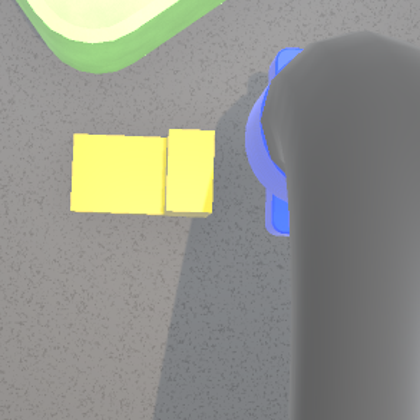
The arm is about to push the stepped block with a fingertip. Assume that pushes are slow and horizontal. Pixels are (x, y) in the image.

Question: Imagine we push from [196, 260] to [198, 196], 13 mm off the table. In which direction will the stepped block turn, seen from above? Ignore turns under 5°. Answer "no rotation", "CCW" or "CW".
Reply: CCW
